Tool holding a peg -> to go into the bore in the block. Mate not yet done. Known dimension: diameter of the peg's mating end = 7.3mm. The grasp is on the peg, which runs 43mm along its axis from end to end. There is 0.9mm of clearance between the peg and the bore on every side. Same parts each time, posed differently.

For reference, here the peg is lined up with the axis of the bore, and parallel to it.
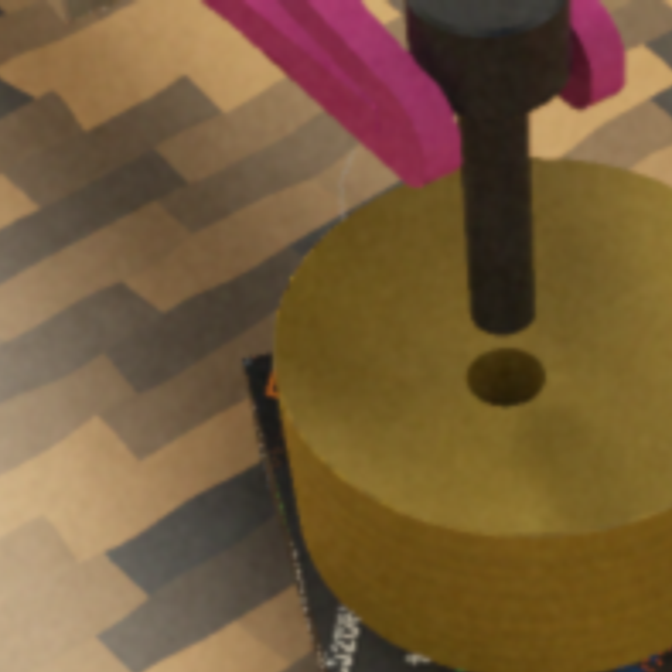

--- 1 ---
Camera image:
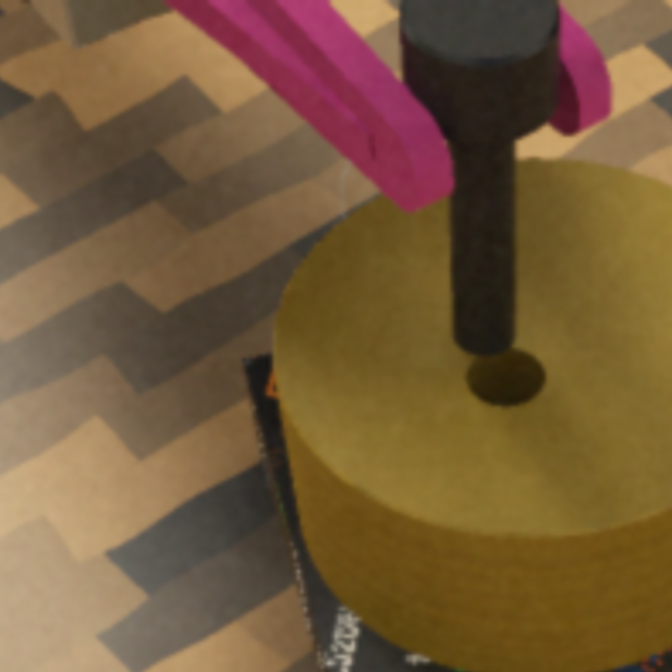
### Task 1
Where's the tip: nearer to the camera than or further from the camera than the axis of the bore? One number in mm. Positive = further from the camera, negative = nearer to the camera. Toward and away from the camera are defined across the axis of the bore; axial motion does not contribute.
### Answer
+4

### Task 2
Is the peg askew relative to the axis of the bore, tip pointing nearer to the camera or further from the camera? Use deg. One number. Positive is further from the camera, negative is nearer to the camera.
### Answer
-1.3
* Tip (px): (484, 333)
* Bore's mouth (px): (506, 377)

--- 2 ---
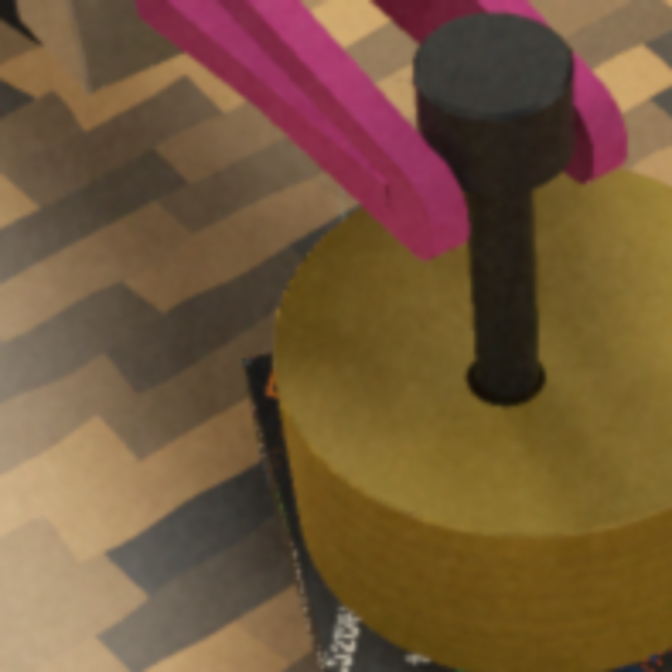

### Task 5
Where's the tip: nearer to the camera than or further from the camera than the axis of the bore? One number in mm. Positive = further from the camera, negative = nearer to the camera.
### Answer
+1

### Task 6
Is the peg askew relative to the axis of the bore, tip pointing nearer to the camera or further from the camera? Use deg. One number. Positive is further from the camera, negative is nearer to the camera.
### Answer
0.0
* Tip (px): (508, 371)
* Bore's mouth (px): (506, 377)
